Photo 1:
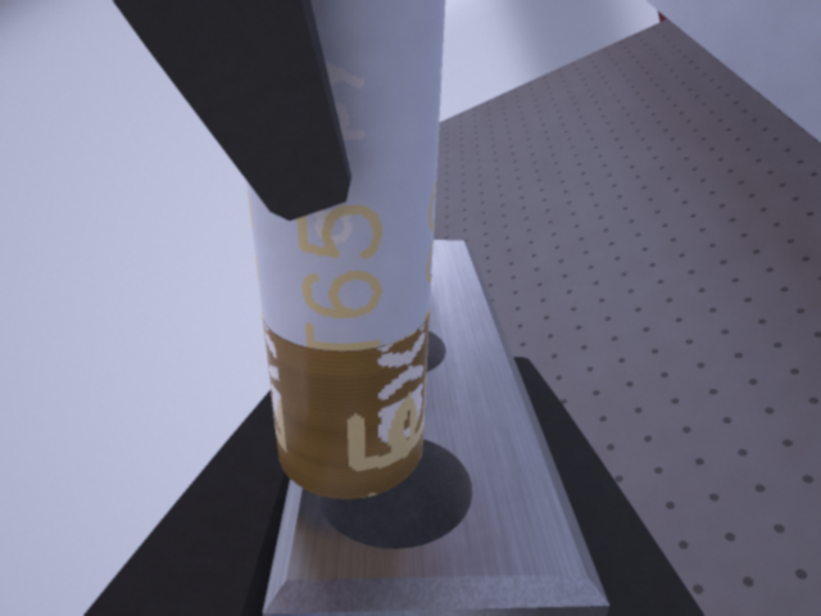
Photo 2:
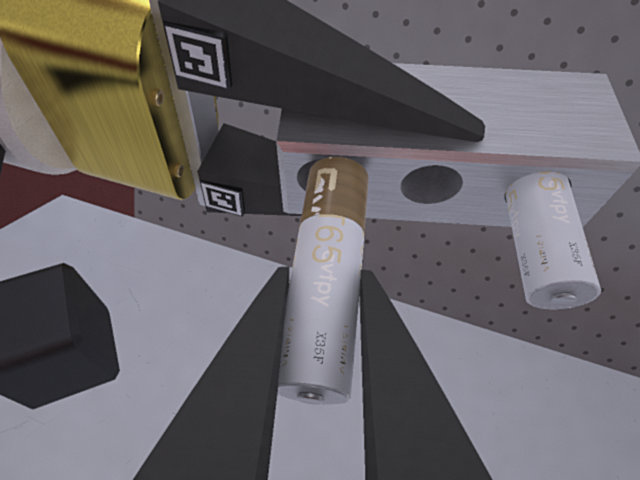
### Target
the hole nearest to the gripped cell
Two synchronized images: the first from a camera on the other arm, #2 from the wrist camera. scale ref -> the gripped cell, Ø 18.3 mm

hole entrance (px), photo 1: (395, 485)
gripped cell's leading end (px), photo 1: (351, 445)
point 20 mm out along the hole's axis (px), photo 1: (397, 347)
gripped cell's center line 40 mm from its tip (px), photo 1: (341, 123)
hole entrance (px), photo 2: (326, 179)
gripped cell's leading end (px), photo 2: (338, 176)
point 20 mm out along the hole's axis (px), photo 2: (322, 231)
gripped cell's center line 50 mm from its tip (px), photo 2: (318, 332)
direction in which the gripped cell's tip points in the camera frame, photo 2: [0.12, -0.84, 0.52]
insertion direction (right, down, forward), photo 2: [0.07, -0.85, 0.53]
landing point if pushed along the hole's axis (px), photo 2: (339, 168)
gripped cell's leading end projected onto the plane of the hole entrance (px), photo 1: (352, 464)
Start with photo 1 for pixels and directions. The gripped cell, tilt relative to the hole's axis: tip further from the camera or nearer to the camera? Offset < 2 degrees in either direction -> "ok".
further
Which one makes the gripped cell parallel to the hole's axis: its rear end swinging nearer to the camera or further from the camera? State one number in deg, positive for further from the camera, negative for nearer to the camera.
3
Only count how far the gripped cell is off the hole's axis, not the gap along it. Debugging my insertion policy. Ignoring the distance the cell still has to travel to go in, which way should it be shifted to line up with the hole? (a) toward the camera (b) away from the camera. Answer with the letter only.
a
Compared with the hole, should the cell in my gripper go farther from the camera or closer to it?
It should go closer to the camera.
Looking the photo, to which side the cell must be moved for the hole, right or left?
Right
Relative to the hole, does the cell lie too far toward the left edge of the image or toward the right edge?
It lies too far toward the left edge.
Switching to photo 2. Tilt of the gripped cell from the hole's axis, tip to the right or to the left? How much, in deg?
right, 3 degrees
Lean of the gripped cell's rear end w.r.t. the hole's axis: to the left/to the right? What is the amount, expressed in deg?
left, 3 degrees
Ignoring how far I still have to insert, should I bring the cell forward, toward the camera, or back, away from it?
I should bring it back.
